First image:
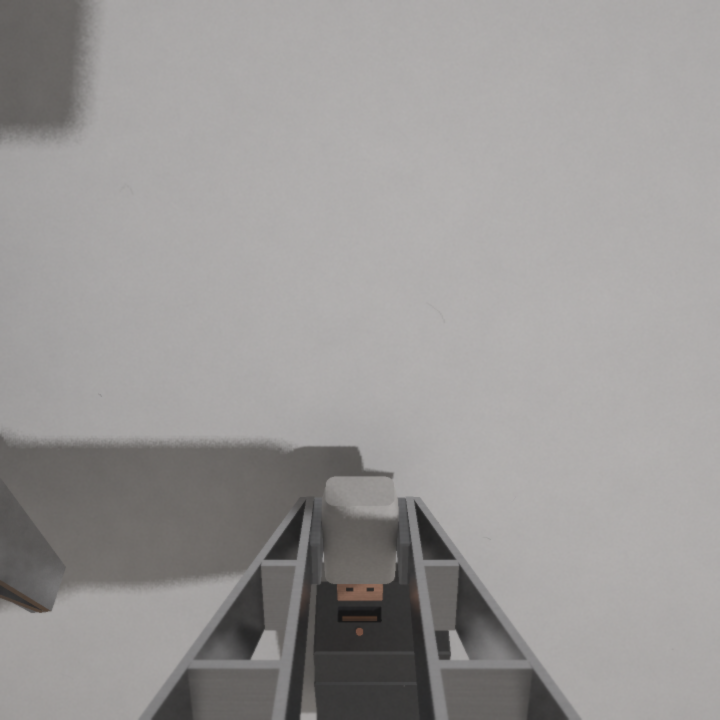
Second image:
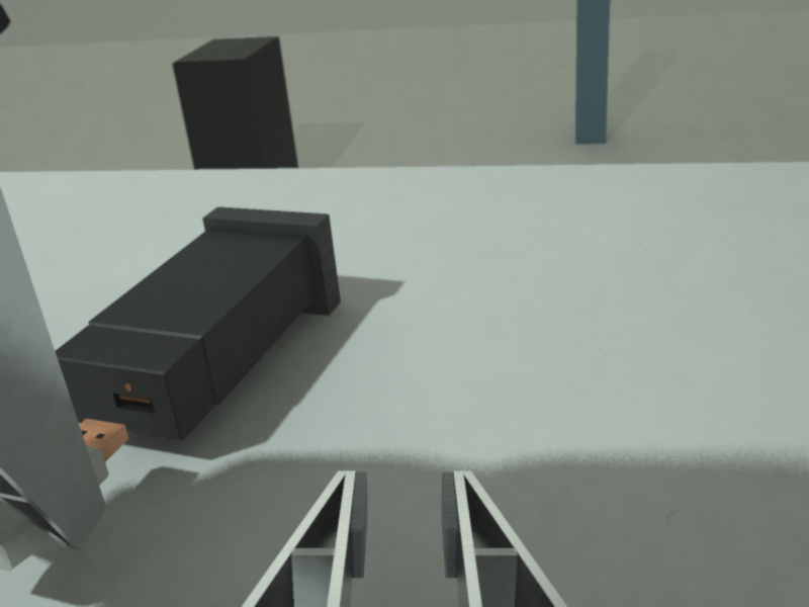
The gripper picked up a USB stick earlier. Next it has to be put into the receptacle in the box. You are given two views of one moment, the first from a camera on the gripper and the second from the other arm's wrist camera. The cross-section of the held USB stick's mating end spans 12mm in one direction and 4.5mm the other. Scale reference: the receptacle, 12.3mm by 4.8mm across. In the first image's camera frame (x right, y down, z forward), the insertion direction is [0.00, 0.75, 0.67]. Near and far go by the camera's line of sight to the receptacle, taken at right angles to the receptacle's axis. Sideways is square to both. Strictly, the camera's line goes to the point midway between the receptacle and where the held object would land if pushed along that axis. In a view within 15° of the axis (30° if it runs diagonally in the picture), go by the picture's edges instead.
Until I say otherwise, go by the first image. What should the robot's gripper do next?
It's lined up and straight, so guide it straight in.
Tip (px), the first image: (359, 593)
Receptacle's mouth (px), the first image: (359, 614)
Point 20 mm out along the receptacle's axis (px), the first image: (359, 575)
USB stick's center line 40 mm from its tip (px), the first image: (359, 502)
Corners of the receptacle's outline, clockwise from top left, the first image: (337, 606), (381, 606), (381, 622), (337, 622)
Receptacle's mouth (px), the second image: (133, 403)
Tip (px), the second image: (107, 428)
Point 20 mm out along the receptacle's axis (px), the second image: (85, 449)
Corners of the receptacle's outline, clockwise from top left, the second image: (112, 392), (151, 398), (155, 413), (116, 407)
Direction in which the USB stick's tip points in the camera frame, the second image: [0.34, -0.47, 0.81]
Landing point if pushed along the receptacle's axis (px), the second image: (133, 403)
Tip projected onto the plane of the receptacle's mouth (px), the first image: (359, 614)

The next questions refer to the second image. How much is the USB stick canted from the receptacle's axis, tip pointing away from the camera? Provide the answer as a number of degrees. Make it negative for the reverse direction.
0.0
